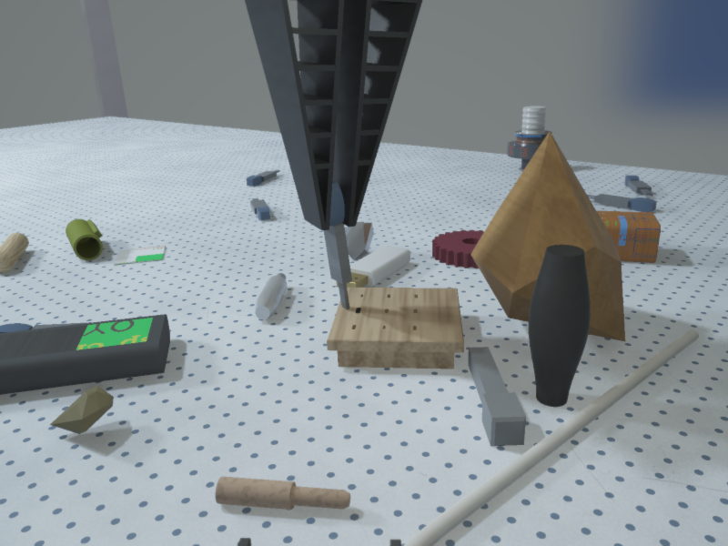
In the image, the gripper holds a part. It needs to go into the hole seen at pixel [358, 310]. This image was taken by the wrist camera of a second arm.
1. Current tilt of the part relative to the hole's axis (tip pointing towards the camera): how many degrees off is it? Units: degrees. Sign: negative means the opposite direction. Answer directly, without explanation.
1
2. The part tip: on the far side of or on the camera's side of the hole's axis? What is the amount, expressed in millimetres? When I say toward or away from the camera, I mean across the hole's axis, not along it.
far side, 2.8 mm
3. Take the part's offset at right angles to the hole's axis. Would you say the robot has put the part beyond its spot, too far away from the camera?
Yes
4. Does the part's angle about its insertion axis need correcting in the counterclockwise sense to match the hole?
No.
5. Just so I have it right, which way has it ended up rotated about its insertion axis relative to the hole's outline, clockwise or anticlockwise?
Anticlockwise
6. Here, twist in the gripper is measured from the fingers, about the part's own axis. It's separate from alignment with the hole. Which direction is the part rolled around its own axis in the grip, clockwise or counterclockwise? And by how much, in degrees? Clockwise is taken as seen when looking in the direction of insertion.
Can't tell exactly from this view: probably between 26° clockwise and 12° counterclockwise. I'd look again from closer, or from another side.
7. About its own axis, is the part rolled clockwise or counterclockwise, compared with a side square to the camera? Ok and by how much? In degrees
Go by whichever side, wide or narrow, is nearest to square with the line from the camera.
Unclear from this view: somewhere between 6° clockwise and 32° counterclockwise. A closer look or another angle would help.
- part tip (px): (345, 307)
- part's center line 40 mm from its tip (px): (332, 218)
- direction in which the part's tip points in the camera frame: [0.13, 0.93, 0.34]
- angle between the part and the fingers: 9°
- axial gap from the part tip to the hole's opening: 0.3 mm
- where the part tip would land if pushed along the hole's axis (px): (345, 308)
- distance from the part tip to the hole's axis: 5.9 mm
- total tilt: 5°
